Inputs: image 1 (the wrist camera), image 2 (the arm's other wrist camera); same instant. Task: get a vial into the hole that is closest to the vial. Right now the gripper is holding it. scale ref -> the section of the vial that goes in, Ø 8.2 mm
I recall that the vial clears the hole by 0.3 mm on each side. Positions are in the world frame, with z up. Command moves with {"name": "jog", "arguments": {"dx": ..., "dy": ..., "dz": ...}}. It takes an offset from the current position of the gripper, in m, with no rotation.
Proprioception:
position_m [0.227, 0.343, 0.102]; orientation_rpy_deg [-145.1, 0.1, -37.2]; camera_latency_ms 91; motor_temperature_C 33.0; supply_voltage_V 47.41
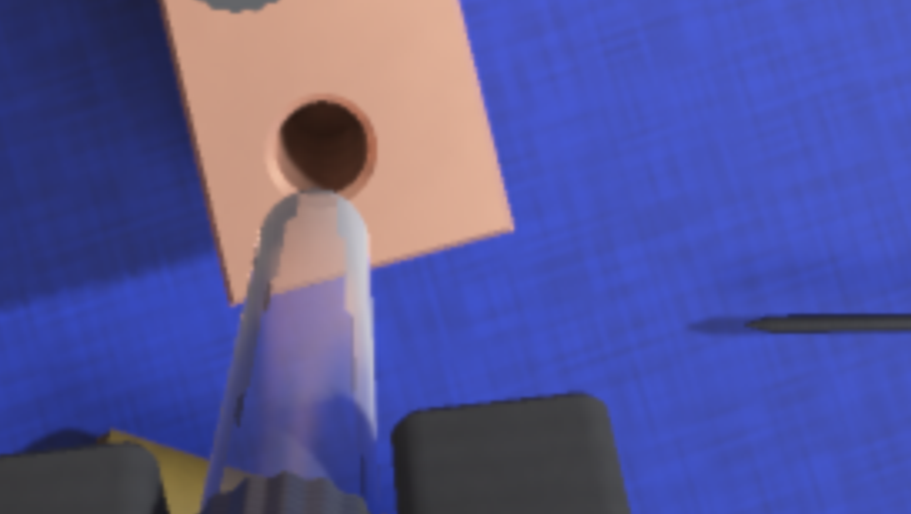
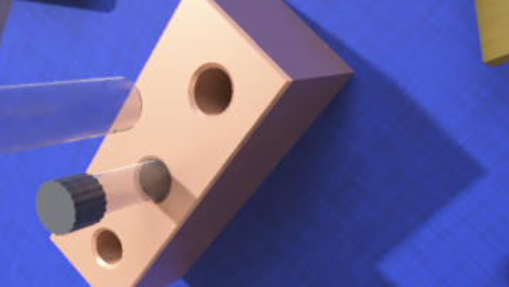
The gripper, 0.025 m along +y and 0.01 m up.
{"name": "jog", "arguments": {"dx": 0.000, "dy": 0.025, "dz": 0.010}}

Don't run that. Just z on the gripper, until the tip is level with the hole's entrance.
{"name": "jog", "arguments": {"dx": 0.000, "dy": 0.000, "dz": -0.028}}
